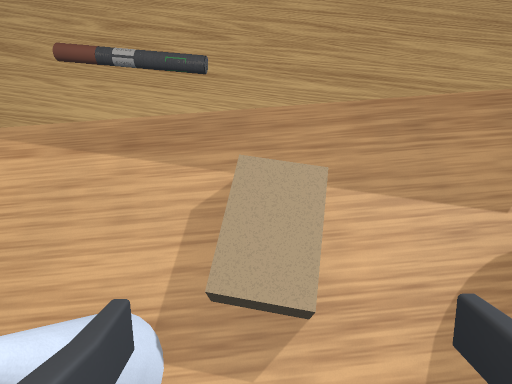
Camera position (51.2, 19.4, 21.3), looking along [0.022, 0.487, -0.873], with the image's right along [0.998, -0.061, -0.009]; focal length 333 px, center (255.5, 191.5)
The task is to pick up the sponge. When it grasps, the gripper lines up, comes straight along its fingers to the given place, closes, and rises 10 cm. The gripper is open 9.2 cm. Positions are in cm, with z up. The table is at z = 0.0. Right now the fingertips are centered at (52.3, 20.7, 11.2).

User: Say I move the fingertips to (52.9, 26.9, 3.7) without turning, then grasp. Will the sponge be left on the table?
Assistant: Yes

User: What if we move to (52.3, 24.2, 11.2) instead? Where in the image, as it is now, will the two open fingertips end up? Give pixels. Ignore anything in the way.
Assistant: (144, 215) and (418, 211)

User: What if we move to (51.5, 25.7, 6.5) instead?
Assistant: (160, 229) and (352, 226)

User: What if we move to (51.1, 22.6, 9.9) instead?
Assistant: (116, 275) and (381, 271)
